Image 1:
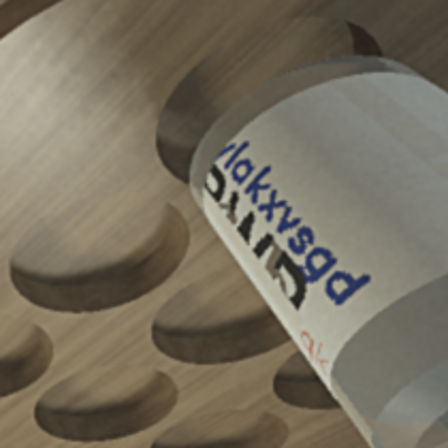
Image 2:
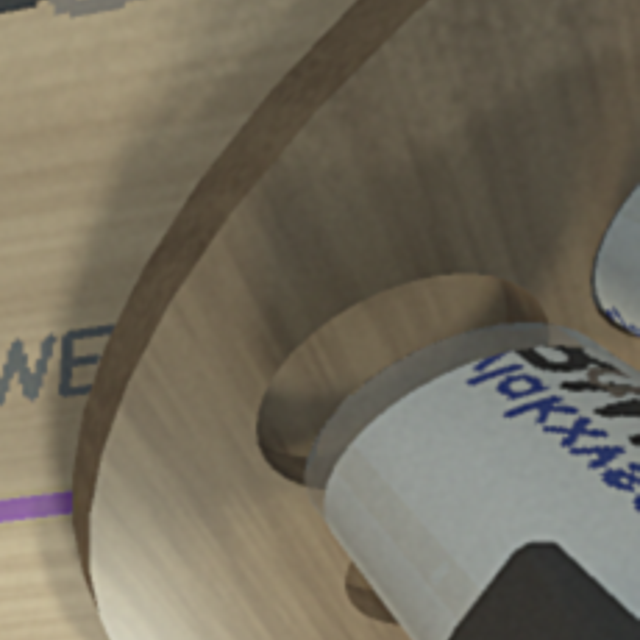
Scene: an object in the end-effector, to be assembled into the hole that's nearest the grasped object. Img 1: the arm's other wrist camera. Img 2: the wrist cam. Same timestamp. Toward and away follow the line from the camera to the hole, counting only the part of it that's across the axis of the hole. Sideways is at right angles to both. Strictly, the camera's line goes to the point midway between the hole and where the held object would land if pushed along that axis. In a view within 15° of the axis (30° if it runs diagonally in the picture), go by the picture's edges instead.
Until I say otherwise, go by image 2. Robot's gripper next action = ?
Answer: It's lined up and straight, so push it straight in.
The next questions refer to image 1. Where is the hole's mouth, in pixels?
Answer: (265, 112)
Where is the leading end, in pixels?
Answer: (294, 140)
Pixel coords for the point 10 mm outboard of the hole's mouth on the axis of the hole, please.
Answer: (310, 156)
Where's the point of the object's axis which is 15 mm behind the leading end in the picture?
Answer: (374, 220)
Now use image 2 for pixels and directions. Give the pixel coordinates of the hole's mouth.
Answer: (396, 392)
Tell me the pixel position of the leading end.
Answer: (438, 427)
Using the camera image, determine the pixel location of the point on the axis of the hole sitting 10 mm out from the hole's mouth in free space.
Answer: (457, 452)
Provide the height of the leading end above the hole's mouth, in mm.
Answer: 6.3
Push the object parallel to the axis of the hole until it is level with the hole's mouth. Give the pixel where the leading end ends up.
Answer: (401, 391)
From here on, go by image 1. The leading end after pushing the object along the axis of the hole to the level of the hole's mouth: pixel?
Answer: (267, 114)
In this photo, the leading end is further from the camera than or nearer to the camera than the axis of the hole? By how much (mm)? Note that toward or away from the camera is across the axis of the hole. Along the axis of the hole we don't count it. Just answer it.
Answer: 0.5 mm further
